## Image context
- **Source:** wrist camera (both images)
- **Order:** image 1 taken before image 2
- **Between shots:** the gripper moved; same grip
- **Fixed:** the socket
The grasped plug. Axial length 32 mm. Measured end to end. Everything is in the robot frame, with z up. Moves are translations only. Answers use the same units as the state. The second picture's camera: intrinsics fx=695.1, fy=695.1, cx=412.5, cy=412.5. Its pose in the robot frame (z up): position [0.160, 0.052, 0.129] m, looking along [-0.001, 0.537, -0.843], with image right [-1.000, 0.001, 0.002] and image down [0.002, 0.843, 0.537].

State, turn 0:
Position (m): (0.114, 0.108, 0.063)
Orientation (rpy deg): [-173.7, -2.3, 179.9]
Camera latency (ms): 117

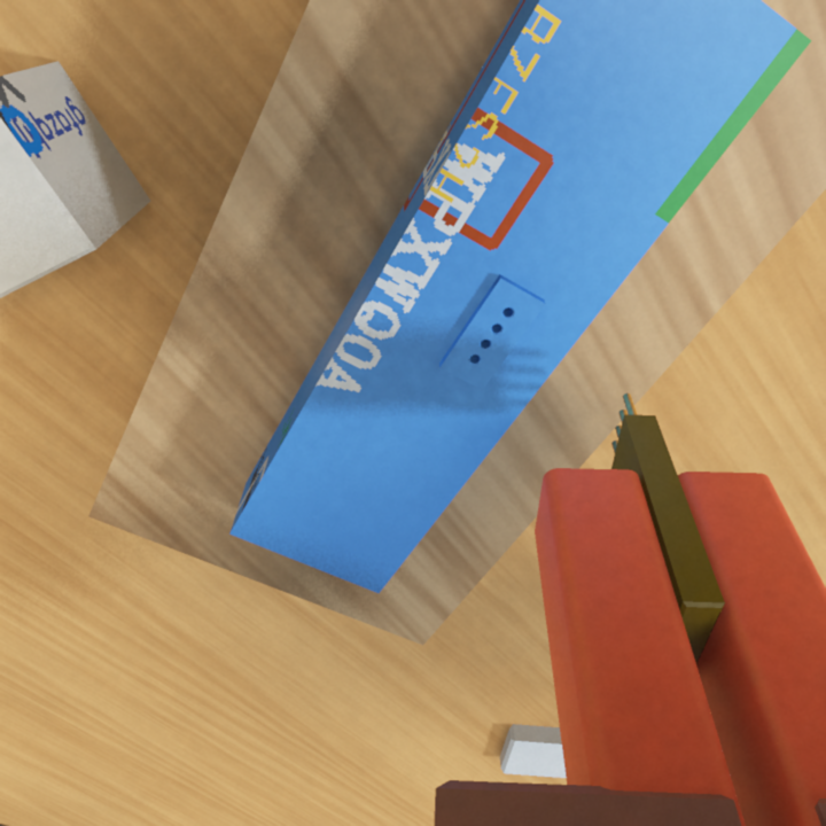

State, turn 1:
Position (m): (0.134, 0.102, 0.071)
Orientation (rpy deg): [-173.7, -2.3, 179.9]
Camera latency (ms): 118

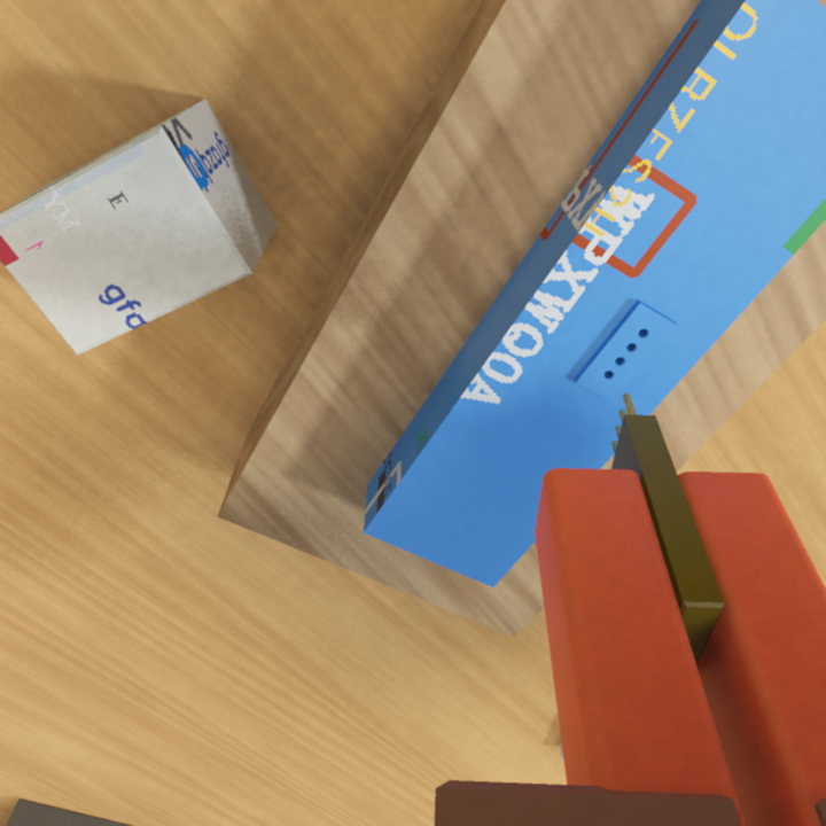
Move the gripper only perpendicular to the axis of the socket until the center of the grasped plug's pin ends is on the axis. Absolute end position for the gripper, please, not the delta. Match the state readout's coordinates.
(0.130, 0.100, 0.071)
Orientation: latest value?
[-173.7, -2.3, 179.9]
